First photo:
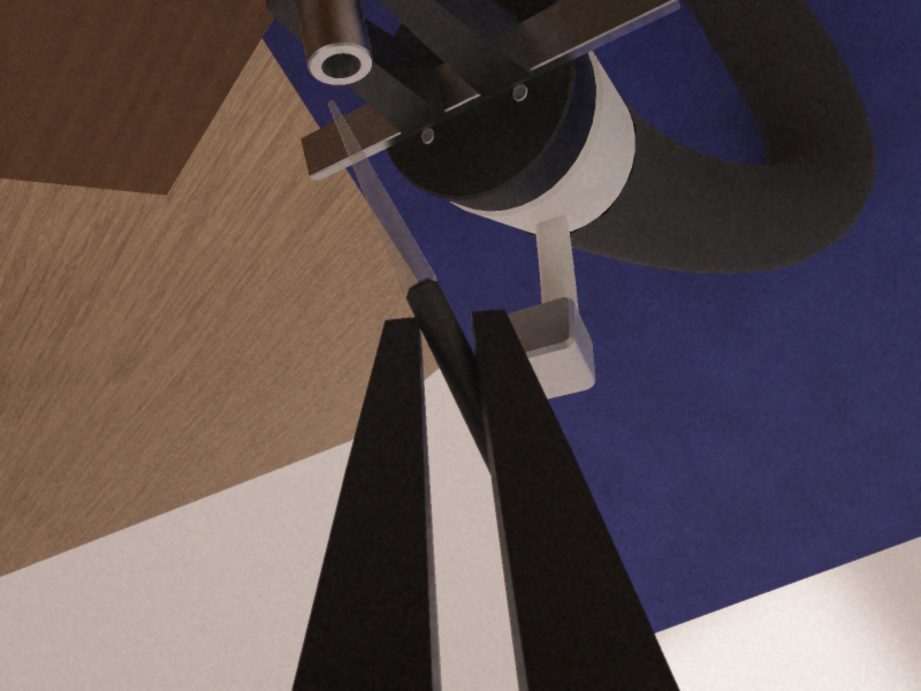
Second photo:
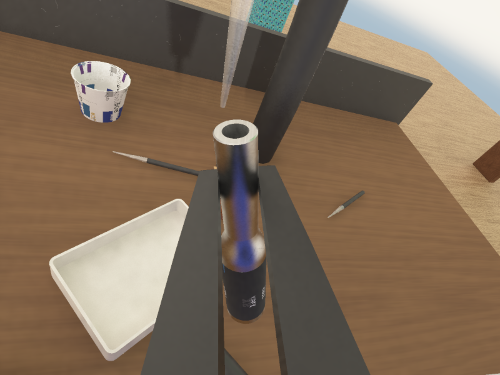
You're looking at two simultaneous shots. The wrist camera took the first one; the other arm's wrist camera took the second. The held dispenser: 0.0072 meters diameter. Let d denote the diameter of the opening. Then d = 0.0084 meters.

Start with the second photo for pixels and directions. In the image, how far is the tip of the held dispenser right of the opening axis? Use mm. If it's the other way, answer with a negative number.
-3.3

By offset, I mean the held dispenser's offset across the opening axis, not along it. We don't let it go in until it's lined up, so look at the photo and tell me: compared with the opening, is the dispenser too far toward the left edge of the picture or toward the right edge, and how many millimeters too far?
Toward the left edge, 3.3 mm

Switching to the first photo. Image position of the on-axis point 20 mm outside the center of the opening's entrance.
(358, 154)

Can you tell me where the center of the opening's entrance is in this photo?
(341, 66)

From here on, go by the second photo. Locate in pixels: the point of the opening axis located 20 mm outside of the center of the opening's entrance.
(231, 64)

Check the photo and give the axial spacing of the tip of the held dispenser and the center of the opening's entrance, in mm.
7.5

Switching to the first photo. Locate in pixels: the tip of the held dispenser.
(331, 102)

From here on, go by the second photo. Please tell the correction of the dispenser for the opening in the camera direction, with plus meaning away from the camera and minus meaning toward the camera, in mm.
-1.6 mm

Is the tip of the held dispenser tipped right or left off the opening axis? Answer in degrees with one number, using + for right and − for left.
-14

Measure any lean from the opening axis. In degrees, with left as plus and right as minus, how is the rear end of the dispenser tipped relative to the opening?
-14°

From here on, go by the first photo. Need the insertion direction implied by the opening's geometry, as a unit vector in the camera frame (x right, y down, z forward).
[-0.21, -0.97, 0.12]

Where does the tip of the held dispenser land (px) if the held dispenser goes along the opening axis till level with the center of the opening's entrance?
(324, 70)

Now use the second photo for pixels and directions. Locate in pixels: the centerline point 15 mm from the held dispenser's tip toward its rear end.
(232, 55)

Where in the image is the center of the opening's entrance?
(235, 130)

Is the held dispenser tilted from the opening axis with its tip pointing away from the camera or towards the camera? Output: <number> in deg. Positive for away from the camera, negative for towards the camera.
4

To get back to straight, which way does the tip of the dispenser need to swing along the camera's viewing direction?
Toward the camera

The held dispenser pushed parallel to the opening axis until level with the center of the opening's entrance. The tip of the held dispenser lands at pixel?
(224, 128)

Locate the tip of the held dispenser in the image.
(222, 106)

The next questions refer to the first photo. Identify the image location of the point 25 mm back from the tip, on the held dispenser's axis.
(379, 202)

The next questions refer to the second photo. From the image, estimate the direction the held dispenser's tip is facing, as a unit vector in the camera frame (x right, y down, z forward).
[-0.23, 0.68, 0.69]
